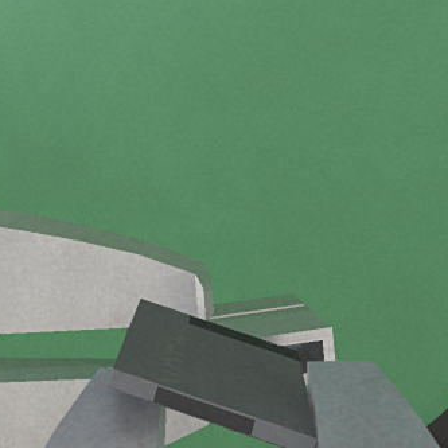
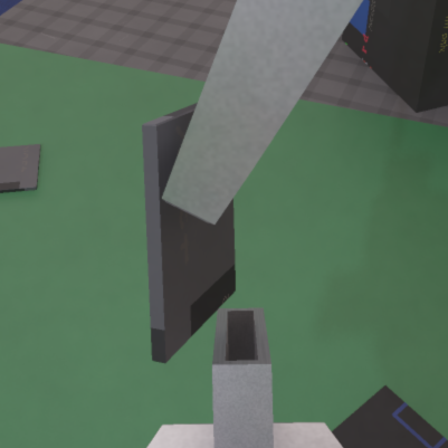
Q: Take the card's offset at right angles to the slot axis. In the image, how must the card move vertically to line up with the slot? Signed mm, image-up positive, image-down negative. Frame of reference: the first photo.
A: -5.9 mm
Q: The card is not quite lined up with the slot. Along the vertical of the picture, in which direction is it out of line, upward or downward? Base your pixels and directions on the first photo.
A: Upward
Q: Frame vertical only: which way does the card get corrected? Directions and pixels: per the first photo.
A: Toward the bottom
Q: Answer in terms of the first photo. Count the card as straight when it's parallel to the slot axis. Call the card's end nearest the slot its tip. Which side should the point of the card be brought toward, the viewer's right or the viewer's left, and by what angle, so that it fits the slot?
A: The viewer's left, 11°
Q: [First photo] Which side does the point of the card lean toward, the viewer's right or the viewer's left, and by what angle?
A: The viewer's right, 11°
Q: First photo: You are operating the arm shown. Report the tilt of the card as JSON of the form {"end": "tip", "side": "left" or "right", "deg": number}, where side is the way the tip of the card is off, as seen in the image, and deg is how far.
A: {"end": "tip", "side": "right", "deg": 11}
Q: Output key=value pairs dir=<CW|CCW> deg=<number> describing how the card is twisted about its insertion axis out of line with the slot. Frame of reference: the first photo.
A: dir=CW deg=23
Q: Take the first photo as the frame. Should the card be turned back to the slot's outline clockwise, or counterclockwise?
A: counterclockwise
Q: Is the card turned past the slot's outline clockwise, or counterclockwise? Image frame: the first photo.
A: clockwise
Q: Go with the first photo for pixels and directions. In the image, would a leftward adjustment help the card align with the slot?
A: No
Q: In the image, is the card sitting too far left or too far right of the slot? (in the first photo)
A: Left
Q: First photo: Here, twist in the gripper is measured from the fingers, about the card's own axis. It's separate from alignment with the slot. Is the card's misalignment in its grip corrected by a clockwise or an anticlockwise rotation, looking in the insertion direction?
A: Anticlockwise
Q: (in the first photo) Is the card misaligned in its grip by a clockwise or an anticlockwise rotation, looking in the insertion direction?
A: Clockwise
